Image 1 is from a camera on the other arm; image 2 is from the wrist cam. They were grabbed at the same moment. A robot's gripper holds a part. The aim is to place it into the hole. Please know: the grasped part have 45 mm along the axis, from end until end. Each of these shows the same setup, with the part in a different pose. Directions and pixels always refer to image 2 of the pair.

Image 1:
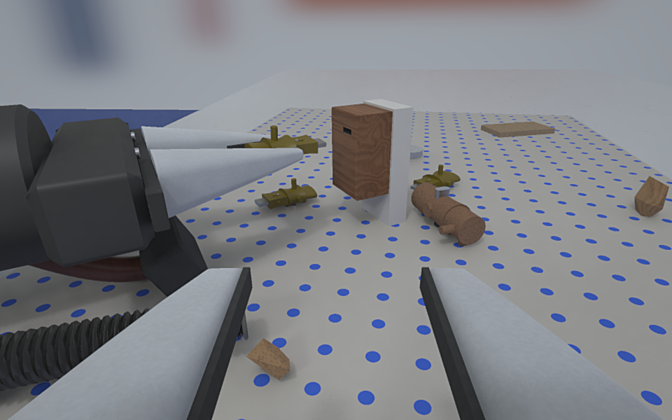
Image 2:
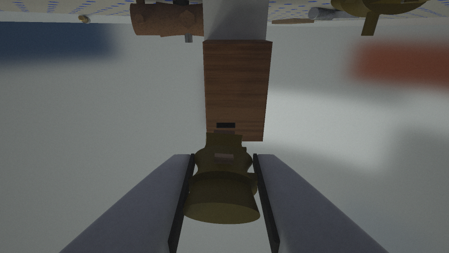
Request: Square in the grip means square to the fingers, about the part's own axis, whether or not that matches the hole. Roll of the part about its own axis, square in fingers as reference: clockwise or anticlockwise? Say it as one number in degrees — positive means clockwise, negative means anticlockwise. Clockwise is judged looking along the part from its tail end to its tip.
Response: 4
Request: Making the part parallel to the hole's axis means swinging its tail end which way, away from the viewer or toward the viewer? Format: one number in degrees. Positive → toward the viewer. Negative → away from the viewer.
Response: 1
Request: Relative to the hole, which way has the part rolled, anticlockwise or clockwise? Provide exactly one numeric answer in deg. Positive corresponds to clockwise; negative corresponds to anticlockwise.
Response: 4
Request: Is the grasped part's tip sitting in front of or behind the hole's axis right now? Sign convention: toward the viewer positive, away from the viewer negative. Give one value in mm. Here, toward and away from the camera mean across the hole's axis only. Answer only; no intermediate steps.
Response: 4.6
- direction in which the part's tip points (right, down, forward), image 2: [0.02, -0.45, 0.89]

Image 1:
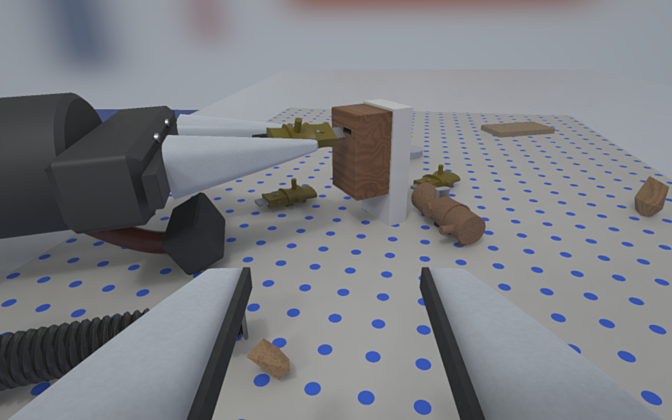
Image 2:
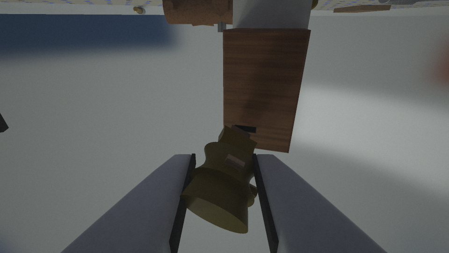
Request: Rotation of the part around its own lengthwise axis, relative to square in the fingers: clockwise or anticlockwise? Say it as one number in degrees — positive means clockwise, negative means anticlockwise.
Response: 25
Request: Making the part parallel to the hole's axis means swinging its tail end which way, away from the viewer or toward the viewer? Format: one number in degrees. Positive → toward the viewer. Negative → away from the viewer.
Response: 1
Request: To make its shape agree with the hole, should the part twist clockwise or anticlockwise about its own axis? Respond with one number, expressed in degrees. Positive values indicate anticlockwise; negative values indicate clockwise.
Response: 26
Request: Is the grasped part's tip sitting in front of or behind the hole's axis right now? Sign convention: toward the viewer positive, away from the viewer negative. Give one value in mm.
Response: 0.3
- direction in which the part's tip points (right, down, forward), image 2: [0.23, -0.48, 0.84]

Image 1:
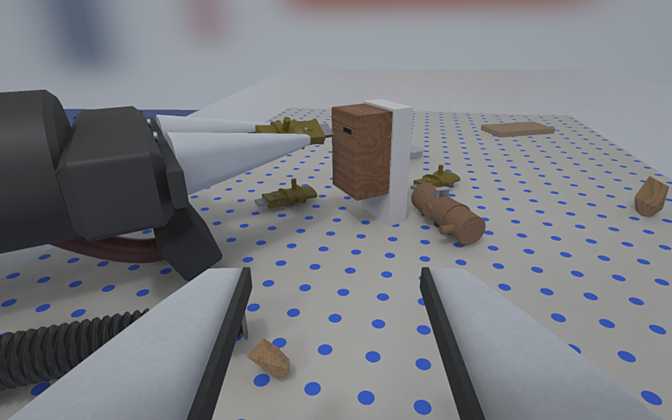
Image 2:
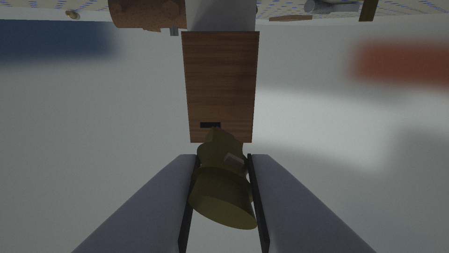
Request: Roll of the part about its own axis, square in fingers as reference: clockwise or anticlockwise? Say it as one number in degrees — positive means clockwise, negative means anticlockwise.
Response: 32
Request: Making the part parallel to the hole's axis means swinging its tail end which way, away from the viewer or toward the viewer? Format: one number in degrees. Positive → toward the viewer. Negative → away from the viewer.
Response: 1
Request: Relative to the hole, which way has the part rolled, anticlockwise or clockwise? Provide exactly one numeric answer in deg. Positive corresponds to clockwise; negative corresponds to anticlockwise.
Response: 32
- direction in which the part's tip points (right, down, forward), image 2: [0.00, -0.45, 0.89]

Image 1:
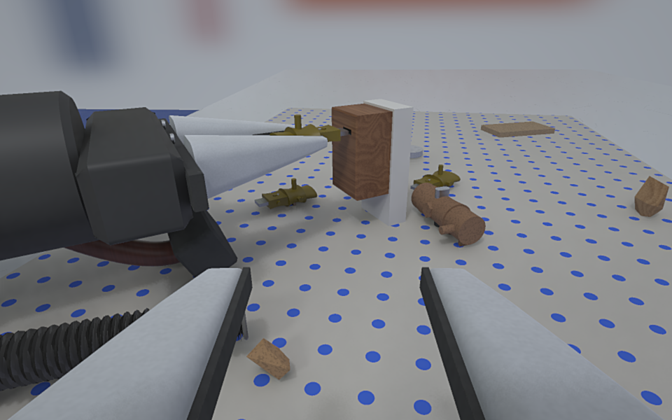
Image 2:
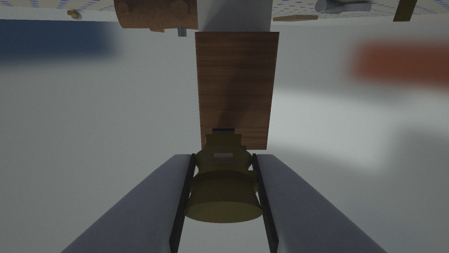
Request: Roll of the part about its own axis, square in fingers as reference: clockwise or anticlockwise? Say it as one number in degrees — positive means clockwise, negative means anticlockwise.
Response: 0
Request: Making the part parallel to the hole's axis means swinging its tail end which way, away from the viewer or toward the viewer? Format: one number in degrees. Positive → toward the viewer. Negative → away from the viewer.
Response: 0
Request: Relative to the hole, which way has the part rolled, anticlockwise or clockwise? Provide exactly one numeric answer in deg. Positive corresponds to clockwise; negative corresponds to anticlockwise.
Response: 0
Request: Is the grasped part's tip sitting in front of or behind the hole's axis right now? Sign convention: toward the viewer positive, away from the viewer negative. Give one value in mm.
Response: 0.0
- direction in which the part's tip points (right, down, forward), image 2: [0.00, -0.44, 0.90]

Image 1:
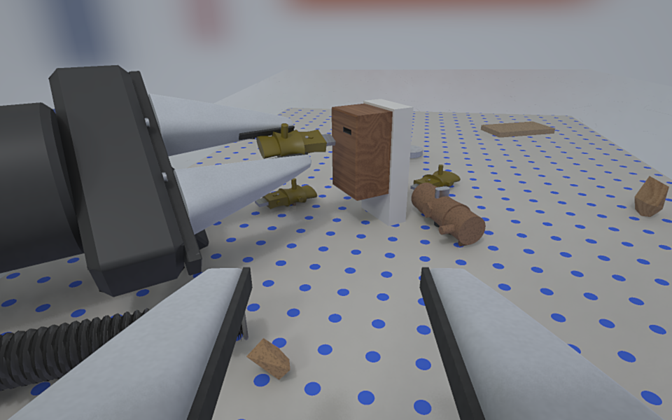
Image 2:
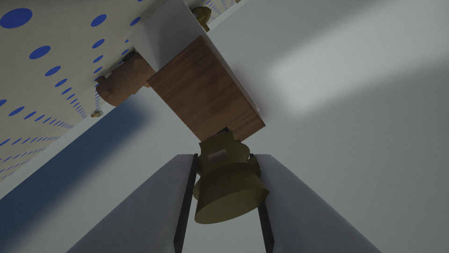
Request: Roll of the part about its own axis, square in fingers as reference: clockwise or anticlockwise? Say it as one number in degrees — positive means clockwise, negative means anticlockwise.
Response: -20
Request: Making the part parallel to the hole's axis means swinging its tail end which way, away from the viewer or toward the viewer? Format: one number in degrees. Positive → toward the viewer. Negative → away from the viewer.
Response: -3
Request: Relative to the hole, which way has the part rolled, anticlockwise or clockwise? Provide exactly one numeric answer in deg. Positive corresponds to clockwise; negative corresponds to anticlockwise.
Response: 17
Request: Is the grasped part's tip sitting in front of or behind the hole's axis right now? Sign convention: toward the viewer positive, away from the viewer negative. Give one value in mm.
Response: 3.8
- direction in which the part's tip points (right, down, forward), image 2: [-0.12, -0.36, 0.93]

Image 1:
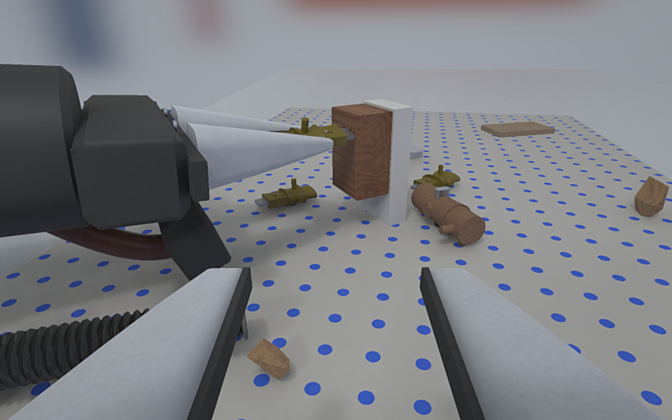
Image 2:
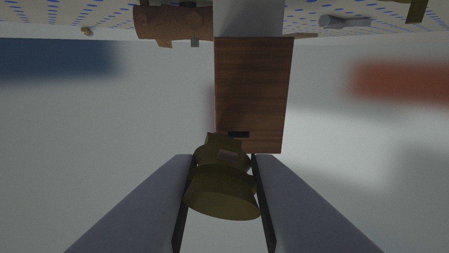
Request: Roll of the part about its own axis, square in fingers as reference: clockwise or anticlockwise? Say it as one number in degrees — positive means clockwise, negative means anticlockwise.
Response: 15
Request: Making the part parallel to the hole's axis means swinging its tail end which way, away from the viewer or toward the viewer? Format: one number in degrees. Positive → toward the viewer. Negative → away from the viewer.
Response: 0
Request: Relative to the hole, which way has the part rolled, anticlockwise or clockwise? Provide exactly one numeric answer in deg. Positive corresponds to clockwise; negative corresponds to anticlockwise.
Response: 15
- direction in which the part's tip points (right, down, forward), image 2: [0.00, -0.36, 0.93]
